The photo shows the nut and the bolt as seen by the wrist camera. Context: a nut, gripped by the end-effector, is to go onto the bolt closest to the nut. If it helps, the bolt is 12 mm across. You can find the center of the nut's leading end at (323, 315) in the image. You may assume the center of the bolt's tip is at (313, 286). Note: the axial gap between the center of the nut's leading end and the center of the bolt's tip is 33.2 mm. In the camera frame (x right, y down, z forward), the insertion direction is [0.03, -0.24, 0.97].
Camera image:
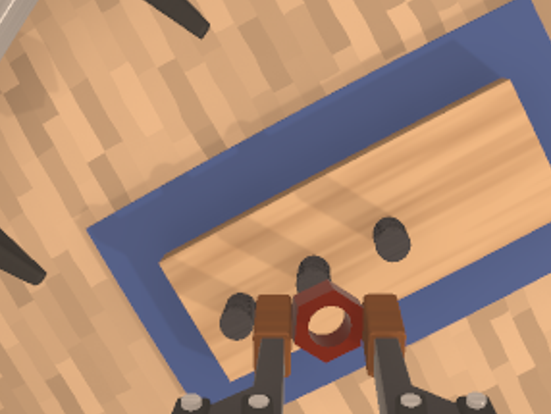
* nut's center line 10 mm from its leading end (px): (329, 326)
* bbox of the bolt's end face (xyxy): [296, 270, 330, 302]
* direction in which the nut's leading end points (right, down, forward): [-0.14, -0.23, 0.96]
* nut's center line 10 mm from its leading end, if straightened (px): (323, 327)
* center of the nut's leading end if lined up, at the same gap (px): (311, 320)
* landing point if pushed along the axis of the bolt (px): (324, 281)
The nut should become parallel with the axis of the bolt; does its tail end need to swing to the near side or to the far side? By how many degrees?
far side, 1°
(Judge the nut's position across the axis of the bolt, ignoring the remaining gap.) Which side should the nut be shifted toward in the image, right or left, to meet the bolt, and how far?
Left, 3.5 mm
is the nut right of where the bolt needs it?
yes
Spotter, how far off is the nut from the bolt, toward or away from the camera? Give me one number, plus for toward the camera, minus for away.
+2.0 mm
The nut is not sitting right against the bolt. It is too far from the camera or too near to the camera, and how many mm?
Too near to the camera, by 2.0 mm.
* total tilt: 10°
